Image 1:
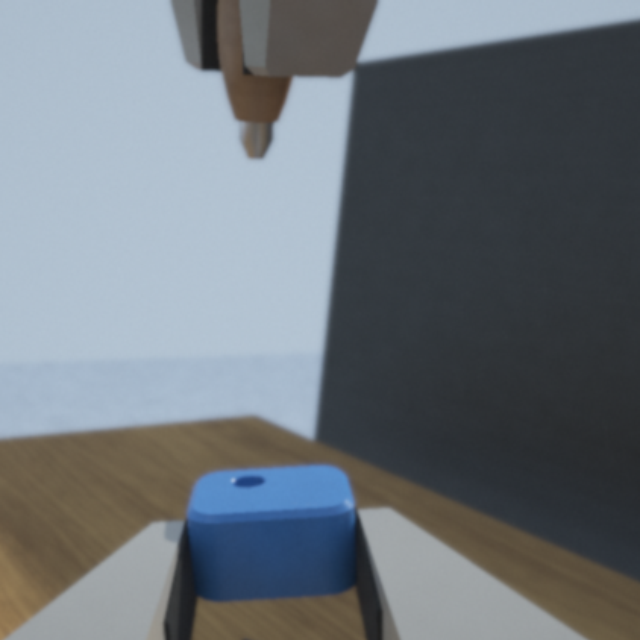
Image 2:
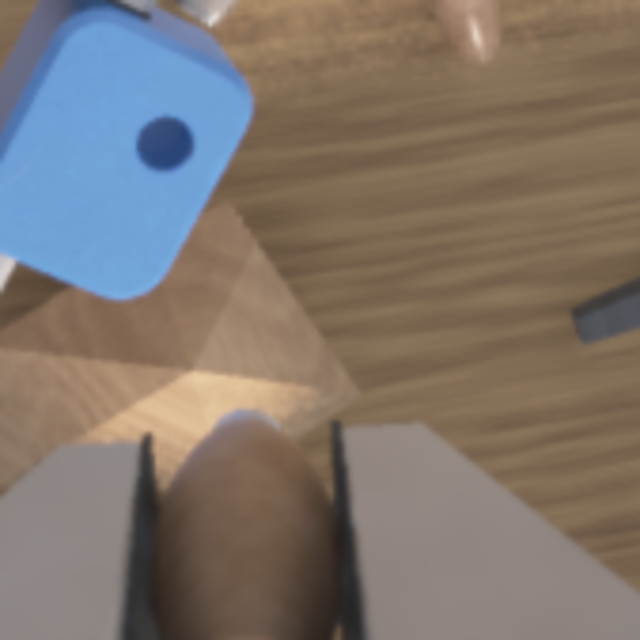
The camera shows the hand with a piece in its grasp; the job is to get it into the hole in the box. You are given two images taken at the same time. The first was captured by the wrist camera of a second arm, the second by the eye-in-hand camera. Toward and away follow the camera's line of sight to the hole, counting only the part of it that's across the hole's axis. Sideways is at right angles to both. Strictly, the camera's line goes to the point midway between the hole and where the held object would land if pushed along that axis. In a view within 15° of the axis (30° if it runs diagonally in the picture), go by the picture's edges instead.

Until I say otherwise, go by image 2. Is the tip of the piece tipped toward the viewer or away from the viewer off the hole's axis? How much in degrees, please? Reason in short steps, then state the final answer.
Tip at (245, 424)
30 mm back along its center line: (247, 634)
If it were straight, that would be at (340, 628)
The difference has a component of 32.9 px toward the viewer
At about 12.71 px/mm, that's 32.9 / 12.71 = 2.6 mm
Its rear end leans asin(2.6 / 30) = 5° that way, so its tip points away from the viewer
=> 5 degrees away

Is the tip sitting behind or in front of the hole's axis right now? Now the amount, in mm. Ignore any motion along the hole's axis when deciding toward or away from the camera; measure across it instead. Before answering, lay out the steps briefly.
Image 2: tip at (245, 424), hole at (165, 144)
Image 1: tip at (255, 158), hole at (248, 481)
Let g be the gap along the axis, d the offset away from image 2's camera, and s the offset to the right in image 2
s ≈ -4.9 mm
In image 2 it looks 23.0 mm out along the axis: 0.36 g + 0.93 d + 0.03 s = 23.0
In image 1 it looks 54.9 mm out along the axis: 0.94 g + 0.27 d + 0.22 s = 54.9
Solving: g = 59.0 mm, d = 2.1 mm
=> 2.1 mm behind

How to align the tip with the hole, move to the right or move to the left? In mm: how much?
4.9 mm right

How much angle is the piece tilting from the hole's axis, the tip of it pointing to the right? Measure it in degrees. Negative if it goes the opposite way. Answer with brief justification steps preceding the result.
Tip at (245, 424)
30 mm back along its center line: (247, 634)
If it were straight, that would be at (340, 628)
The difference has a component of 85.1 px to the left
At about 15.36 px/mm, that's 85.1 / 15.36 = 5.5 mm
Its rear end leans asin(5.5 / 30) = 11° that way, so its tip points to the right
=> +11

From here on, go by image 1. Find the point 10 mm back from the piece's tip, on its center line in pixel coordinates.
(257, 96)

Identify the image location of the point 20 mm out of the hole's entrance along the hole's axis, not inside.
(241, 379)

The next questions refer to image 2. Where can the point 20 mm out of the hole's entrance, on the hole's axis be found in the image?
(199, 207)

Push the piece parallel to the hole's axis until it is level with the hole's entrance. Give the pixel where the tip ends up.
(133, 182)

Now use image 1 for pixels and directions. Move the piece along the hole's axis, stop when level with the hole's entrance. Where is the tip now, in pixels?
(276, 481)

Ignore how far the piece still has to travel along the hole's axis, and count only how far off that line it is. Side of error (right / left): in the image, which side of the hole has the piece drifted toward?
Right

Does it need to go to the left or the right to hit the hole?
left
